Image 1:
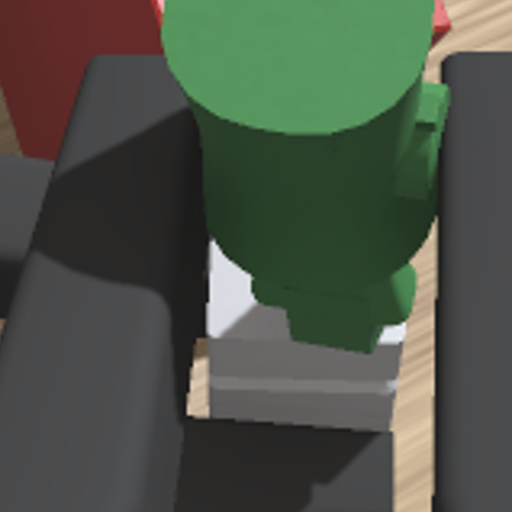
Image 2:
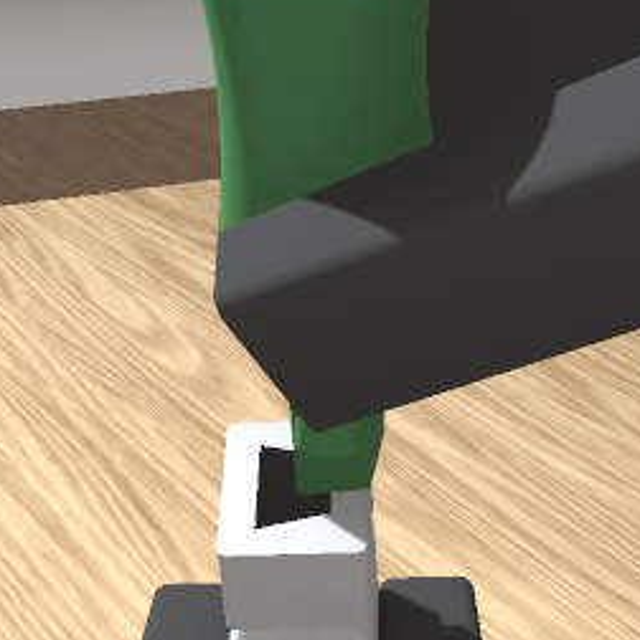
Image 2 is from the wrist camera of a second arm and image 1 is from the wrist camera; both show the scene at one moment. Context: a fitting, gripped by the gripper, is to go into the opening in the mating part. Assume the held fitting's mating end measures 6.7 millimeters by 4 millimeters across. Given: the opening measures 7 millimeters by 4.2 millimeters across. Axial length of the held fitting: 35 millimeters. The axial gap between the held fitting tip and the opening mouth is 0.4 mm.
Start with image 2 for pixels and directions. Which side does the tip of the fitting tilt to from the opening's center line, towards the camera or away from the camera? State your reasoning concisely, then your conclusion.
If it were straight, the fitting would be seen about 48° from end-on
It's seen about 43° from end-on
Its tail end leans 48 - 43 = 5° towards the camera, so its tip points away from the camera
Final answer: Away
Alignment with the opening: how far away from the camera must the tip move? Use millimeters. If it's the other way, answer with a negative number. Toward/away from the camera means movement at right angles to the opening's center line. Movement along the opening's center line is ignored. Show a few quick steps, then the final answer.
Image 2: tip at [343, 457], opening at [294, 485]
Image 1: tip at [338, 316], opening at [308, 272]
Let g be the gap along the axis, d the offset away from image 2's camera, and s the offset to the right in image 2
s ≈ 2.9 mm
In image 2 it looks 1.3 mm out along the axis: 0.74 g + 0.68 d - 0.01 s = 1.3
In image 1 it looks 1.8 mm across the axis (right is positive): 0.99 d + 0.11 s = 1.8
Solving: g = 0.4 mm, d = 1.5 mm
Final answer: -1.5
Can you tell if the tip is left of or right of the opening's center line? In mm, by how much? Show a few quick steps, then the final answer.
Tip at [343, 457], opening at [294, 485]
Gap along the axis ≈ 0.4 mm
Pushed straight in, it lands at [343, 462]
Its miss has a component of 51.0 px right
Scale that way ≈ 17.81 px/mm
Offset = 51.0 / 17.81 = 2.9 mm
Final answer: Right, 2.9 mm
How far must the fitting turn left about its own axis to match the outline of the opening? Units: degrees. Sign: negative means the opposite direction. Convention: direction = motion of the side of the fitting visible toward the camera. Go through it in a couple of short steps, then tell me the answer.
Across its tip, its midline runs from [309, 453] to [378, 461]
Matched to the opening, that would run from [308, 458] to [378, 457]
So it's rolled about 10° left
Final answer: -10
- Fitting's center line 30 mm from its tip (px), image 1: [305, 72]
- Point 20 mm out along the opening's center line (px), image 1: [318, 111]
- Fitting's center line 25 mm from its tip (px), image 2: [323, 99]
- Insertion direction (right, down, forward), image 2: [0.05, 0.75, 0.66]
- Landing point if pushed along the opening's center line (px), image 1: [338, 318]
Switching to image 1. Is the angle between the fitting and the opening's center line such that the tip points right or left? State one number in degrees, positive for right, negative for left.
+5
